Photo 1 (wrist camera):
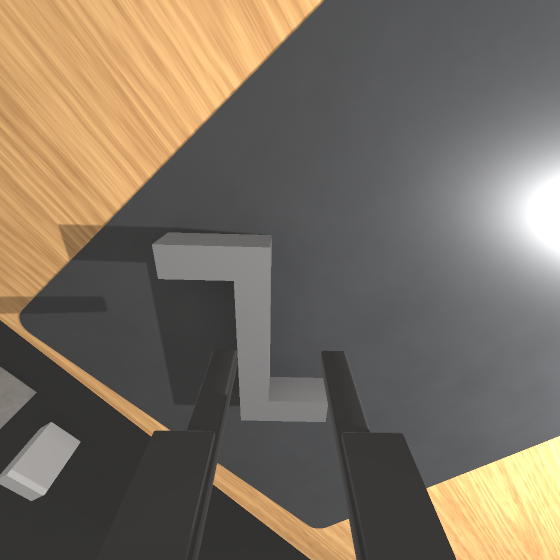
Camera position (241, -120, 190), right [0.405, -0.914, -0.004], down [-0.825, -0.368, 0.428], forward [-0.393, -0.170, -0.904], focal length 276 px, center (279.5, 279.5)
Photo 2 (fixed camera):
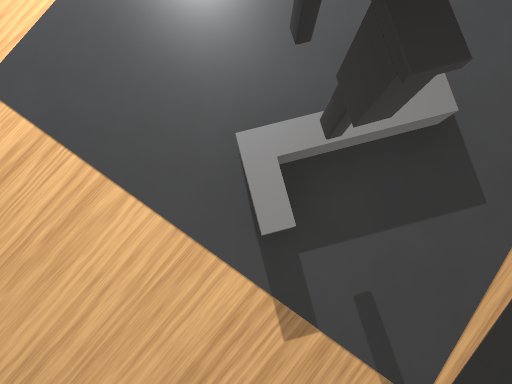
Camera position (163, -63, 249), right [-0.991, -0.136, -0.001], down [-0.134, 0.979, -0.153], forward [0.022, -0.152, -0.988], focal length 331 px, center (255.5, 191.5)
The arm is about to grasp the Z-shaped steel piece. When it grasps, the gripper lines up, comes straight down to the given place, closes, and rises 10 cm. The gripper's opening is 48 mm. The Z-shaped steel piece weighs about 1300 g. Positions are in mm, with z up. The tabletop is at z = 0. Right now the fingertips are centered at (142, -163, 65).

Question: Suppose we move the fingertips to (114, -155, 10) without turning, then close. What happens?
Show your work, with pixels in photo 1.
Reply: Open fingertips: (226, 330) and (286, 331)
Their height above the table: 10 mm
Way in: clear.
The fingers overlap it by 17 mm from their tips.
Width at the pads: 23 mm
Once gripped, the pads press on it head-on.
Weight: about 1300 g
Center of mass: (254, 336), 3 mm horizontally from the middle of where it's gripped
The pads can hold that.
Answer: It's held firmly, and lifts cleanly.
